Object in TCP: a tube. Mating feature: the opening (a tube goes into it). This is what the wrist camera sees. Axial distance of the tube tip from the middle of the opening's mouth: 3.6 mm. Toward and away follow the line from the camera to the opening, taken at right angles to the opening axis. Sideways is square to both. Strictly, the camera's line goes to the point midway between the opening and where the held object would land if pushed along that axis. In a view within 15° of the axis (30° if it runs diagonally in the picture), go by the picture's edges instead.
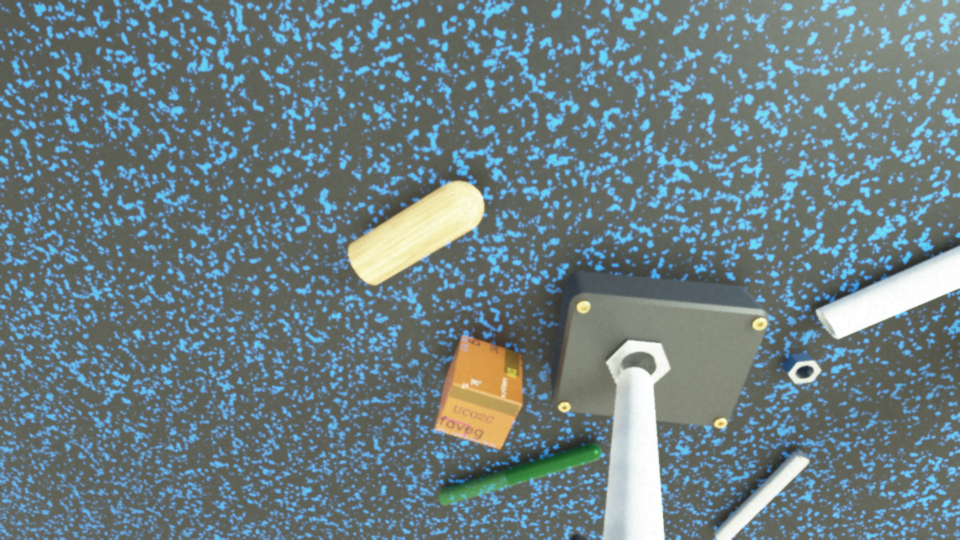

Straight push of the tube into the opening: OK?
No. Swing the tube's rear end 7.5° right and 18.0° away from the camera, pivoting on its tip. Shift the tube 4.1 mm right and 5.7 mm towards the camera. Then push it straight in.
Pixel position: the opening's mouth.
(638, 366)
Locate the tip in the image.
(634, 383)
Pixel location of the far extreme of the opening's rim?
(642, 378)
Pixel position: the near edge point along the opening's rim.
(633, 352)
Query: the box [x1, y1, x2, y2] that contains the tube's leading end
[617, 367, 652, 398]
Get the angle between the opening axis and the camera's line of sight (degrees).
39.4
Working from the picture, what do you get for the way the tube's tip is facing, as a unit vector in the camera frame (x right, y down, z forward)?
[0.31, -0.20, 0.93]
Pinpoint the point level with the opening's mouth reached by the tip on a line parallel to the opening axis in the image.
(632, 378)
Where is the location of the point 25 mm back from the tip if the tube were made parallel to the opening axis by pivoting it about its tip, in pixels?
(648, 424)
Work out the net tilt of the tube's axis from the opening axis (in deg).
19.4
